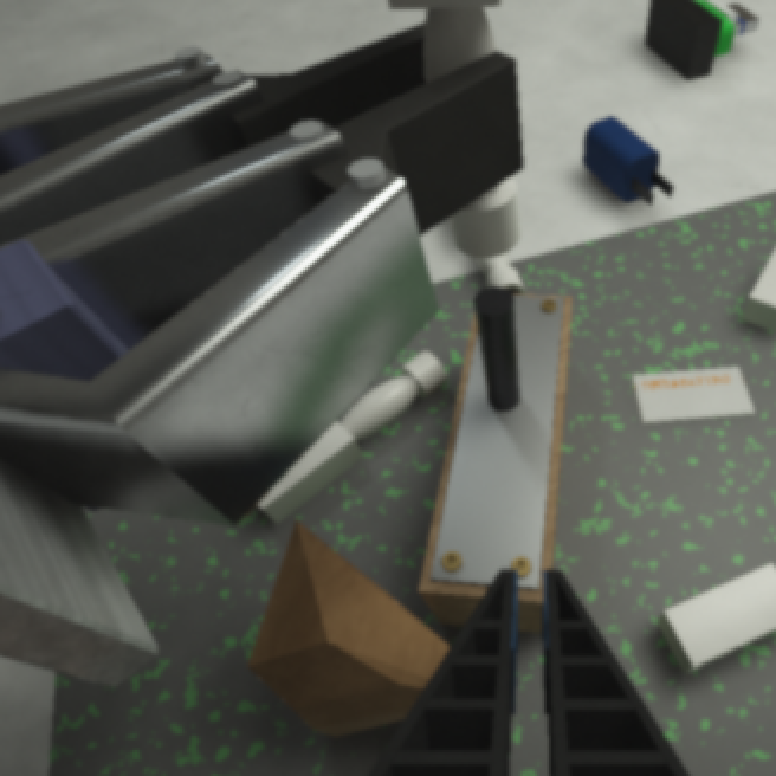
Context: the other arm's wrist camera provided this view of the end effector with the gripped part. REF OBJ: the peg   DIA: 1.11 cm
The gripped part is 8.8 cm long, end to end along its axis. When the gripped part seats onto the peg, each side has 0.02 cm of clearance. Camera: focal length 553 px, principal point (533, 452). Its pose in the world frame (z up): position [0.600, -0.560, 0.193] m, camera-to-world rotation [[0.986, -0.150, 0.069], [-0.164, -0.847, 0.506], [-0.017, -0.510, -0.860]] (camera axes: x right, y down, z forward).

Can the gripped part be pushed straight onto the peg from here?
Not yet. Tilt the gripped part's top 2 deg right and 3 deg to the near side, pivoting on its lower end. Then push it straight on.
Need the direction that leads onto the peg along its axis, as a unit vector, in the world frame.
[0.00, 0.00, -1.00]
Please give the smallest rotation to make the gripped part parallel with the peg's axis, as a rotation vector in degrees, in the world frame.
[3, 2, 0]
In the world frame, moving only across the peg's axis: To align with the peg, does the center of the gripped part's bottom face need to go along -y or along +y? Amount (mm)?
0.0 mm
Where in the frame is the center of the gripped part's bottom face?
(487, 237)
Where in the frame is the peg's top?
(493, 300)
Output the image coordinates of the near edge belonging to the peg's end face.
(495, 315)
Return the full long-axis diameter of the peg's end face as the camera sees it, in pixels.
41 px
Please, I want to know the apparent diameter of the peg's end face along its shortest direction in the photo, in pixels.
29 px
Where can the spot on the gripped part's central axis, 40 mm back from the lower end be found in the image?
(459, 42)
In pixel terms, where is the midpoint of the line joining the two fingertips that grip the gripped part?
(475, 97)
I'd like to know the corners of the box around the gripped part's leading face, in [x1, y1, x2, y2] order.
[454, 217, 520, 258]
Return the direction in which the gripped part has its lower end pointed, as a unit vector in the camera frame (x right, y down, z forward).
[0.06, 0.55, 0.84]
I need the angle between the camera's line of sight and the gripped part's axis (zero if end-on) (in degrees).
55 deg
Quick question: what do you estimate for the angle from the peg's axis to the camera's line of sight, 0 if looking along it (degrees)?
46 deg
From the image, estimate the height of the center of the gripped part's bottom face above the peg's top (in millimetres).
20.3 mm
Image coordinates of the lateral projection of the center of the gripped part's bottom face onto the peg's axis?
(487, 237)
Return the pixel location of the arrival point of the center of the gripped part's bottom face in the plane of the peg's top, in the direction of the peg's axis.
(494, 300)
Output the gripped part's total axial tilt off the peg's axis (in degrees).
3 deg
